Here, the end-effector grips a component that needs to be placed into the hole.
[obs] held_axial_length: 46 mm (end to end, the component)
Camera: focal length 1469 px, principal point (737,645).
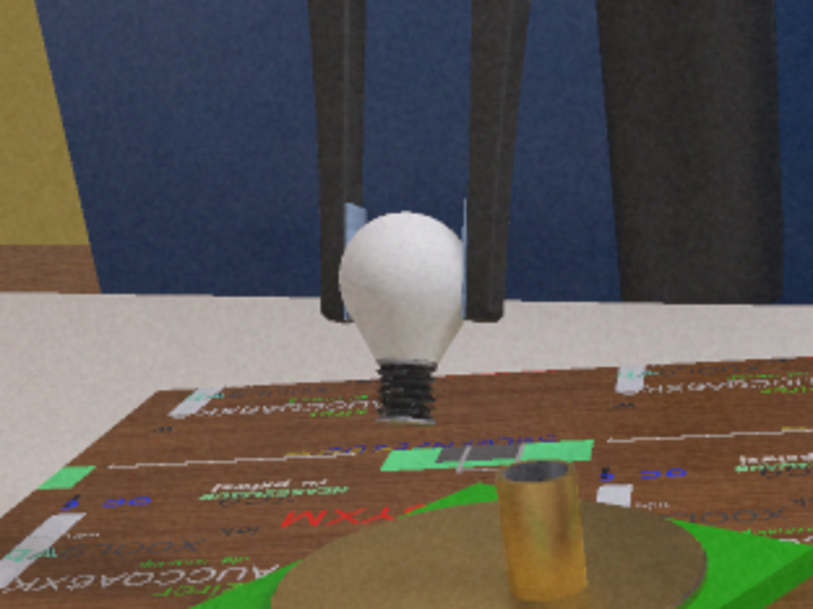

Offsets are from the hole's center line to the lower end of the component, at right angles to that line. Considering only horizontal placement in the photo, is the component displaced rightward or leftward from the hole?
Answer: It's displaced leftward.
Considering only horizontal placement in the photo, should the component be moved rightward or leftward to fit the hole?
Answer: It should be moved rightward.
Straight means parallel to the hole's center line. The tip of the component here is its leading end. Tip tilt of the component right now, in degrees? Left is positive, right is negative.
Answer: +9°
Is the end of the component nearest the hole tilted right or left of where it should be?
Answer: left
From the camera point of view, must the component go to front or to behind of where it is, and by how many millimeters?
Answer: To front, 18.5 mm
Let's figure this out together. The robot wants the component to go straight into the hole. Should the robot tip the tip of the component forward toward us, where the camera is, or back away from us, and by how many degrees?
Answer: Back away from us, 19 degrees.
